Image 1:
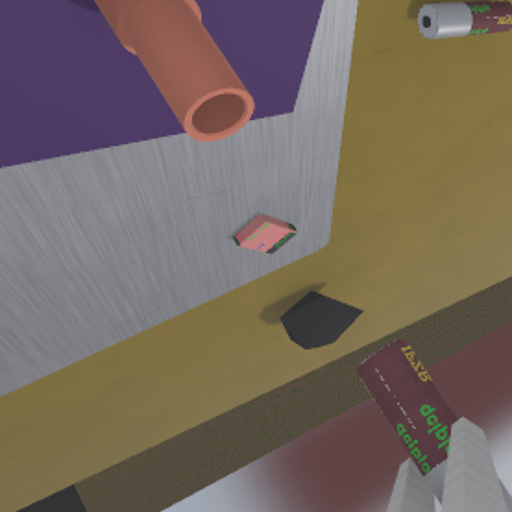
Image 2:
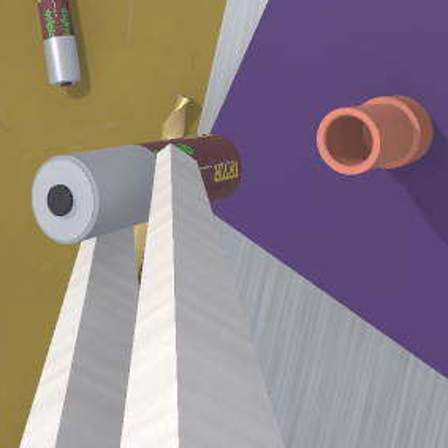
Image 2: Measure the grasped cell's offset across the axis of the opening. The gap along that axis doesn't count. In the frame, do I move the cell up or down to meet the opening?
down
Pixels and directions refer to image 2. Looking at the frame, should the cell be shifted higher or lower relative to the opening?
Lower
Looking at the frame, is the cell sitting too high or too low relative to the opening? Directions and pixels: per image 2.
Too high
